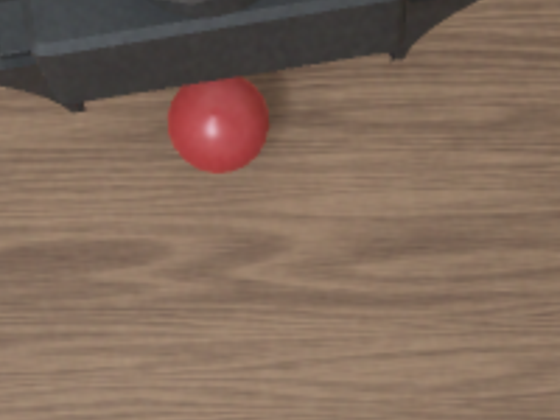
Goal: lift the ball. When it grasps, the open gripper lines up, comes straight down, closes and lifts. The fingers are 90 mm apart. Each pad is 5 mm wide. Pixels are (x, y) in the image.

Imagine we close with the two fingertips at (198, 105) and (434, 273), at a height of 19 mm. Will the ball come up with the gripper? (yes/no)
no
